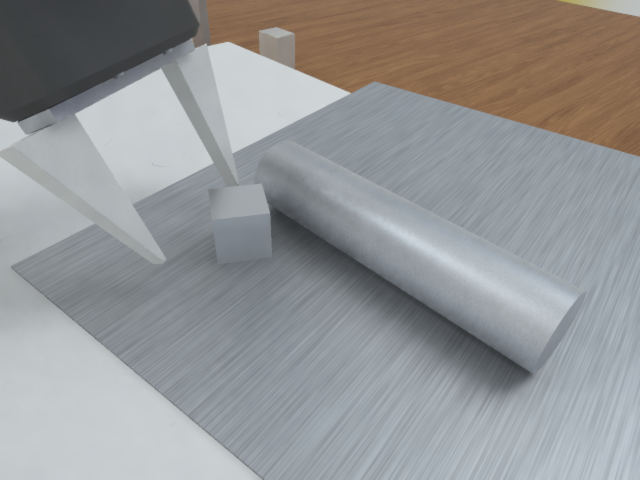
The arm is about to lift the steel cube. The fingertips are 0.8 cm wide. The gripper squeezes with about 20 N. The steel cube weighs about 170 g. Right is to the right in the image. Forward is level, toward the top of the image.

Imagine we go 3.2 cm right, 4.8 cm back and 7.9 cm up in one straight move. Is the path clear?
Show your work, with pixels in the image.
Path of the gripper's tip: [201, 220] to [239, 117]
Height above the table: 1.4 cm to 9.4 cm
Nothing is in the way.
Answer: Yes.
